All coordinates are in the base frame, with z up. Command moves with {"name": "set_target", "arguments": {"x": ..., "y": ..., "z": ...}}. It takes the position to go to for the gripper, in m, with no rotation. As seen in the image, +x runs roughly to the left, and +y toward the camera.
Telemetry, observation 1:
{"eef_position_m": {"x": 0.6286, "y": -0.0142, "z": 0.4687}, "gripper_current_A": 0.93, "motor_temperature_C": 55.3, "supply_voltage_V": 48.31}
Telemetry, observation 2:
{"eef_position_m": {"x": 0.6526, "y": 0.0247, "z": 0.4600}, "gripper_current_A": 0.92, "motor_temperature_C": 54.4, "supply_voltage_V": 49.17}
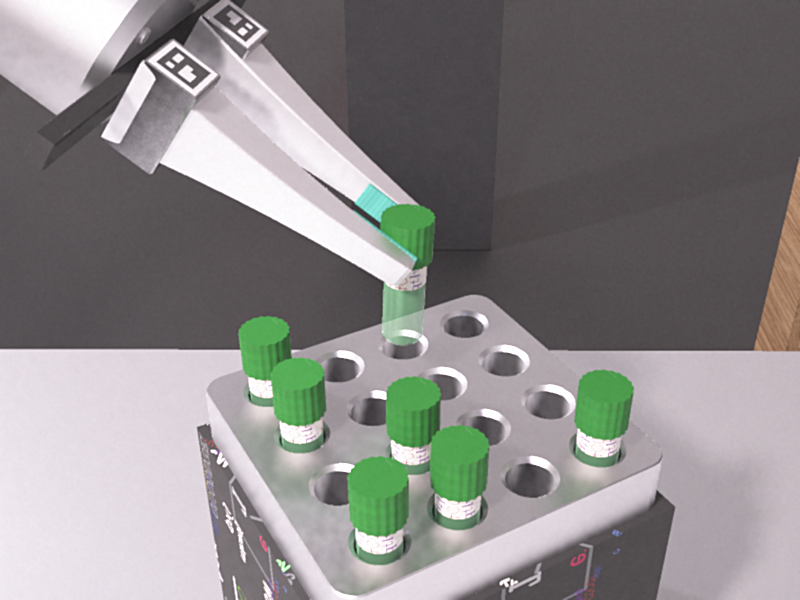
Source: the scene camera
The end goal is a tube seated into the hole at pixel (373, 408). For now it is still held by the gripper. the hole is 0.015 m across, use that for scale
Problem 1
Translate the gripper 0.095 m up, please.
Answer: {"name": "set_target", "arguments": {"x": 0.6526, "y": 0.0247, "z": 0.5550}}
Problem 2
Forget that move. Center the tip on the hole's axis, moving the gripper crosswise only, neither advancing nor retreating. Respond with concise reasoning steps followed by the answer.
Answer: Now at {"x": 0.6526, "y": 0.0247, "z": 0.4600}
Move by {"x": 0.0106, "y": 0.0097, "z": 0.0000}
x: 0.6526 + 0.0106 = 0.6632
y: 0.0247 + 0.0097 = 0.0344
z: 0.4600 + 0.0000 = 0.4600
Final answer: {"name": "set_target", "arguments": {"x": 0.6632, "y": 0.0344, "z": 0.4600}}
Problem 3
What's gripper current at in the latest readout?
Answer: 0.92 A
